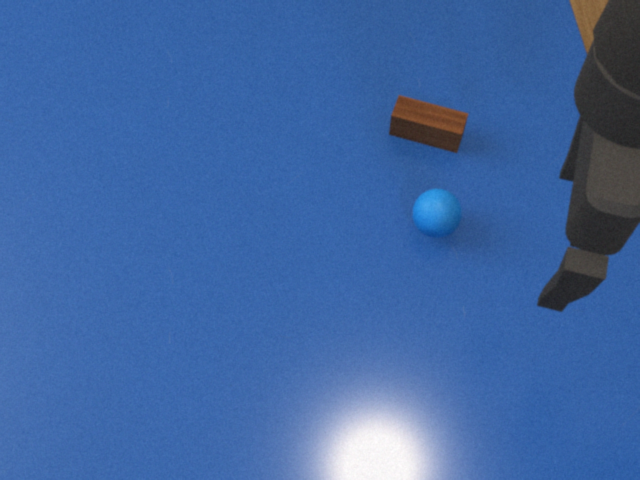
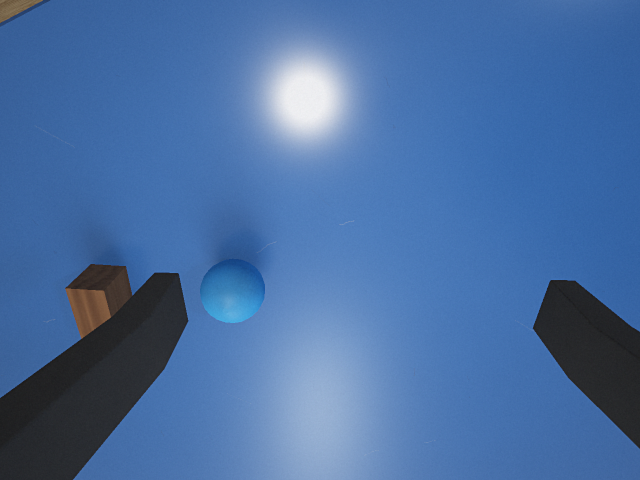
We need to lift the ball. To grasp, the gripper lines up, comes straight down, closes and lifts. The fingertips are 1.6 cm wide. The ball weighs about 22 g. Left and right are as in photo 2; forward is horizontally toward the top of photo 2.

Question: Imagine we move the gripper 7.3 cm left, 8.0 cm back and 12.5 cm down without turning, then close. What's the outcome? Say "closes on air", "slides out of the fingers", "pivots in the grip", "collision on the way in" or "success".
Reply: success

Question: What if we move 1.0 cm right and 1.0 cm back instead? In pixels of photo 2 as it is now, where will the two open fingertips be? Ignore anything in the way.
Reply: [226, 328] and [568, 335]

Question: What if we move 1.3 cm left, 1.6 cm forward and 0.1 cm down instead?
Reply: [121, 241] and [502, 248]
